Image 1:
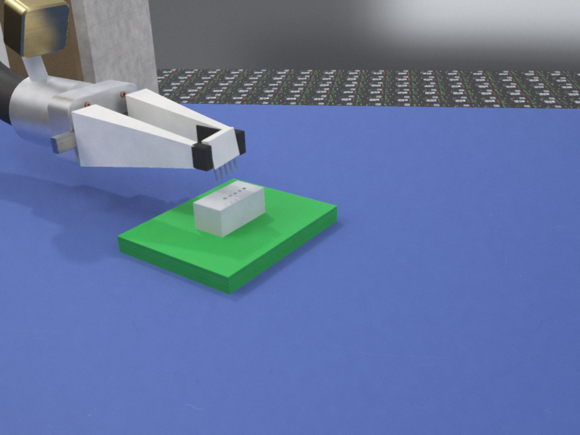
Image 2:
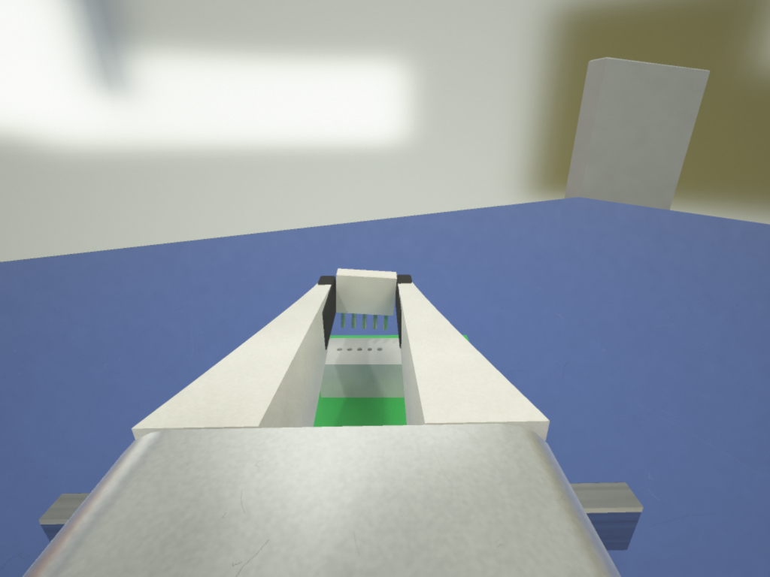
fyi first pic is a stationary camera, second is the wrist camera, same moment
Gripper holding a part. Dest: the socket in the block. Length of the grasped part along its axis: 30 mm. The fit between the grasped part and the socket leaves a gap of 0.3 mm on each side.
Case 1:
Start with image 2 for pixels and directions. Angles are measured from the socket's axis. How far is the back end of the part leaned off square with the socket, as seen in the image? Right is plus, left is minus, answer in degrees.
4°
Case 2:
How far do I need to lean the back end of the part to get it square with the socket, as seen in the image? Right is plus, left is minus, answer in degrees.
-4°
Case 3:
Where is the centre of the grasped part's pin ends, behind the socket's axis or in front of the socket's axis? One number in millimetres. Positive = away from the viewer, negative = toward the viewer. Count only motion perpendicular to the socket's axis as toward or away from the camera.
-3
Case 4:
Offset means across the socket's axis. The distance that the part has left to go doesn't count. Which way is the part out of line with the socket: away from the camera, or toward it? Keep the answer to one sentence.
It is out of line toward the camera.
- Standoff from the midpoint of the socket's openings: 14 mm
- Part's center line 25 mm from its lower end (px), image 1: [219, 140]
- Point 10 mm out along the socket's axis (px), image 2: [358, 331]
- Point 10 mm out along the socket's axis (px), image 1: [233, 179]
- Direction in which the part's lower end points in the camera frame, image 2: [-0.07, 0.87, 0.49]
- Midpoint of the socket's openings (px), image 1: [234, 193]
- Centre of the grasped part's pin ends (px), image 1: [227, 174]
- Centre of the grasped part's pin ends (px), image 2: [364, 327]
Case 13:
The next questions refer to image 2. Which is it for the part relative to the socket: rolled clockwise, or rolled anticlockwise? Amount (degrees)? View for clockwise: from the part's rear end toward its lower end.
Anticlockwise, 2°
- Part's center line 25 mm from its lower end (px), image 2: [366, 282]
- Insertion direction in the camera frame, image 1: [0.03, 0.90, 0.43]
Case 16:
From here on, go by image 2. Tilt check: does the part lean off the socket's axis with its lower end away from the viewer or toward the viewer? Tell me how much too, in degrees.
Away, 7°
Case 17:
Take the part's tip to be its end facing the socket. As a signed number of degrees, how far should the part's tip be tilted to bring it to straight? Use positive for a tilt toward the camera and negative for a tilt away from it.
+7°
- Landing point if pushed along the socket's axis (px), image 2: [364, 352]
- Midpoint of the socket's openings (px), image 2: [359, 349]
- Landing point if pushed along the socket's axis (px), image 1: [228, 193]
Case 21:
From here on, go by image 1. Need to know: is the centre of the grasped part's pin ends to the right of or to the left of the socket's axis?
Left
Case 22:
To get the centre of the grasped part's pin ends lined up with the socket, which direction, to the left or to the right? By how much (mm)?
Right, 4 mm
